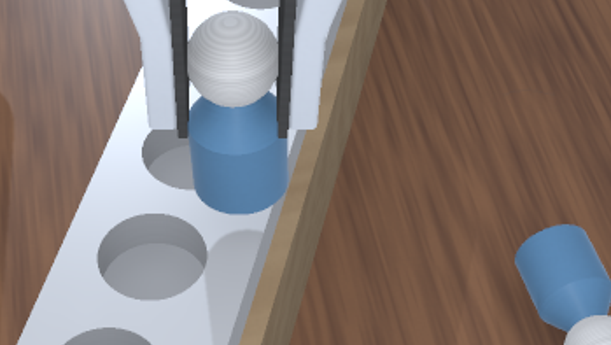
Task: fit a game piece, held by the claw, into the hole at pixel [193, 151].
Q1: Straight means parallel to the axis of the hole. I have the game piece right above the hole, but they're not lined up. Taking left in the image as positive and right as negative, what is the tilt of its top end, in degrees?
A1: 3°
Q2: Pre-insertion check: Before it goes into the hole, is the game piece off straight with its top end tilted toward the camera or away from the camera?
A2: Its top end is tilted 2° away from the camera.
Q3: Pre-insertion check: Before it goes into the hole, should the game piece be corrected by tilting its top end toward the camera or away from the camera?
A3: Its top end should be tilted 2° toward the camera.
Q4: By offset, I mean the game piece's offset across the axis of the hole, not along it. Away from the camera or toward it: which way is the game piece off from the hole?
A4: toward
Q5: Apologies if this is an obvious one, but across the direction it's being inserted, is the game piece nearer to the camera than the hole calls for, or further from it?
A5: nearer
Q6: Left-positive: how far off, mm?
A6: -6.7 mm
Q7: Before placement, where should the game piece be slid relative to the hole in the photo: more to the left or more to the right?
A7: It should be slid more to the left.
